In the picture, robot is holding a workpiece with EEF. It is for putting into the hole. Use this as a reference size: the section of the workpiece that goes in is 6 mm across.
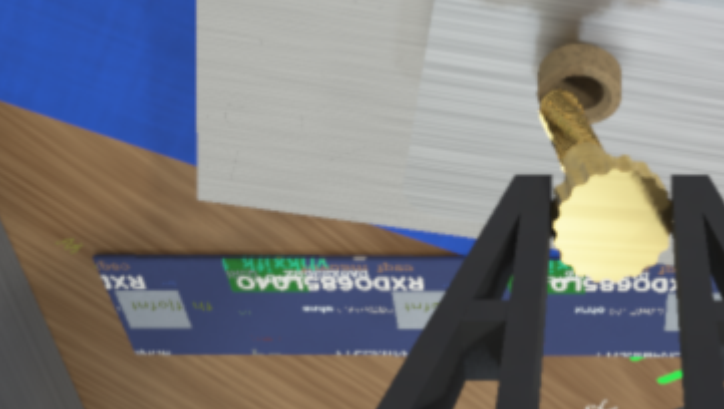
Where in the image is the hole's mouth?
(579, 98)
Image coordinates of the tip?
(558, 107)
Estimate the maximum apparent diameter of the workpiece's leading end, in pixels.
40 px
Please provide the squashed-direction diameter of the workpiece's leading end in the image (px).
36 px
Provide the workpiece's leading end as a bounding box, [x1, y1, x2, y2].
[538, 89, 578, 126]
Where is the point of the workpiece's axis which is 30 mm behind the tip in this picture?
(604, 203)
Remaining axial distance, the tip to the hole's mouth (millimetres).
1 mm
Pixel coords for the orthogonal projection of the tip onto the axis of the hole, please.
(579, 104)
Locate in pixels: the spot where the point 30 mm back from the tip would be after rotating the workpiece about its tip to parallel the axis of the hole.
(551, 282)
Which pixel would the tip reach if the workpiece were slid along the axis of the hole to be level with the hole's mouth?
(559, 101)
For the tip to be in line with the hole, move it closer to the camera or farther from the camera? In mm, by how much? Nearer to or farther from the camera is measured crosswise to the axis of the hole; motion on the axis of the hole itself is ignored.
Closer, 1 mm
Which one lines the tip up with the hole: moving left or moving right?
Right
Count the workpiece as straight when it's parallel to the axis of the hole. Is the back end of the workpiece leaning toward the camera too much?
Yes
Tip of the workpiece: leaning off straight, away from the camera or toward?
Away
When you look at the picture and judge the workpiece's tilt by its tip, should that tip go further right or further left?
The tip should go further right.
